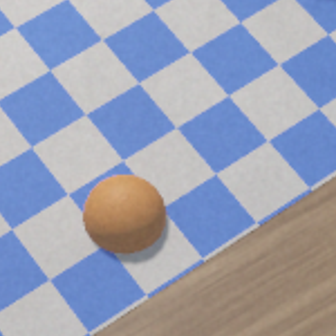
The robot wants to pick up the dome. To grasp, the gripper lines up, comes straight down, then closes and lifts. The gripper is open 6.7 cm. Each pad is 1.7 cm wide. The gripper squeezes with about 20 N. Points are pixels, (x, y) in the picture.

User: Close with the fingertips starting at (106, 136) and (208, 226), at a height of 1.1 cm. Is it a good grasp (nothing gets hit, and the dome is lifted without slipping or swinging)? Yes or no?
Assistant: No
